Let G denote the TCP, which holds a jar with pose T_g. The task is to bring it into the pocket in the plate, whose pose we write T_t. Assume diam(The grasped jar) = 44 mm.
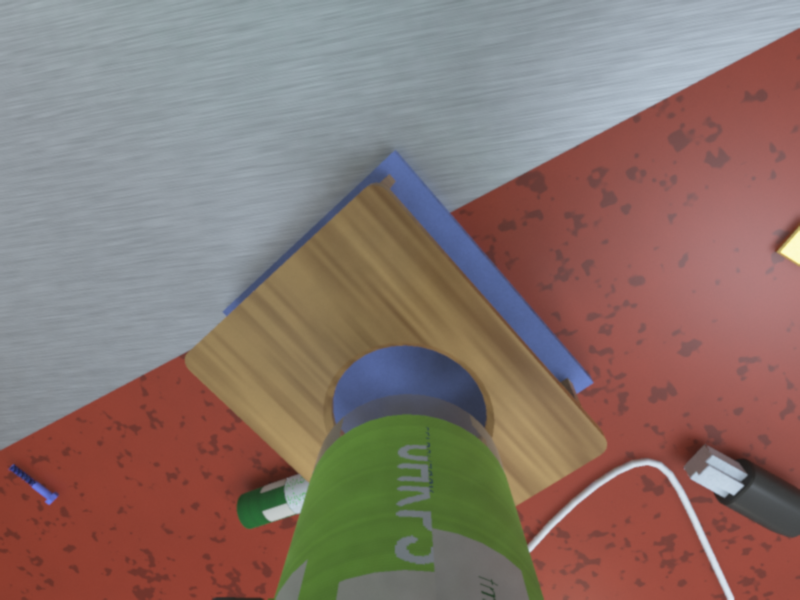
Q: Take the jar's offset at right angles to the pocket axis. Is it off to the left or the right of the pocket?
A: right
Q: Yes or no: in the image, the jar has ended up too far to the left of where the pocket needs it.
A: No
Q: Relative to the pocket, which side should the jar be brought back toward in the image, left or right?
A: Left
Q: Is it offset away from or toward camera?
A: Toward
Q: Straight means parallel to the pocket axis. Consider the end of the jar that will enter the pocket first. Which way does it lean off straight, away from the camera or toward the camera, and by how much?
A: Away from the camera, 6°
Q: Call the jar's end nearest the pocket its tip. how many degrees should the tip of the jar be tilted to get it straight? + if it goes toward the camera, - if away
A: +6°
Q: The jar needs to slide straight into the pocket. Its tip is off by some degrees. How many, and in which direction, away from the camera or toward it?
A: 6 degrees, away from the camera.
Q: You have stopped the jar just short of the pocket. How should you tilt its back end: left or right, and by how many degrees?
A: Left, 4°
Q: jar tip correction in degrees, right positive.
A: 4
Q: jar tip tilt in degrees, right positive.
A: -4
